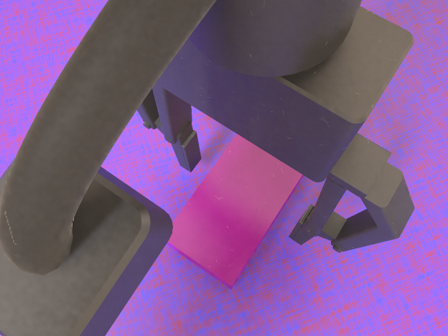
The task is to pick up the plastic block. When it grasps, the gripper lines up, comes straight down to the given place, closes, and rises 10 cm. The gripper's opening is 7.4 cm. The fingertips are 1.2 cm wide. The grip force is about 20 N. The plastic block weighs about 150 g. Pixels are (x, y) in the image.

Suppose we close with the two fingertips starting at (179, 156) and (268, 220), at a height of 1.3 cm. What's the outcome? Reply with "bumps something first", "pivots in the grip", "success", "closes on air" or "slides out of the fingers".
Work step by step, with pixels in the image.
Way in: a finger hits the plastic block at (277, 206).
Answer: bumps something first
